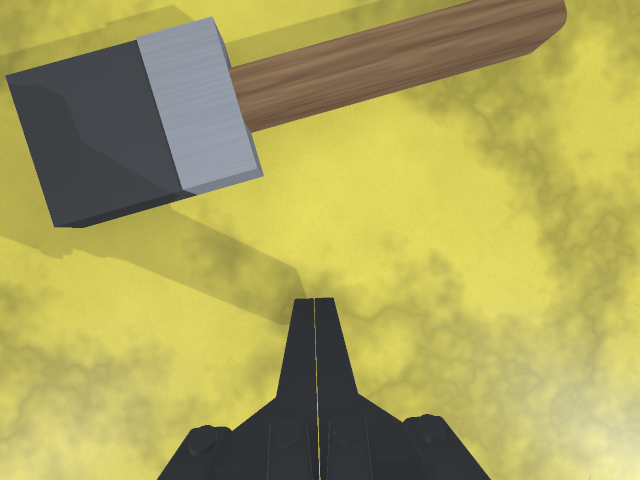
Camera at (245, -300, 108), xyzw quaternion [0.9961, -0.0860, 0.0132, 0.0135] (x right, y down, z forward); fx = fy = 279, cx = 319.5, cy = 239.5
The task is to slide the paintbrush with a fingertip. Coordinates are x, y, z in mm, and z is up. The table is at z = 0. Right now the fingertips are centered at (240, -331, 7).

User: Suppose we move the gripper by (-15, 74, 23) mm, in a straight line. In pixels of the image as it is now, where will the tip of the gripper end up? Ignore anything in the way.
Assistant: (215, 90)

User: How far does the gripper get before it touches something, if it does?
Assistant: All the way

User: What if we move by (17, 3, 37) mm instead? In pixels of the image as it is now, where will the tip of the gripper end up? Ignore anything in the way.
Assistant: (387, 342)

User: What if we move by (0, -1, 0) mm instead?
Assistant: (315, 321)
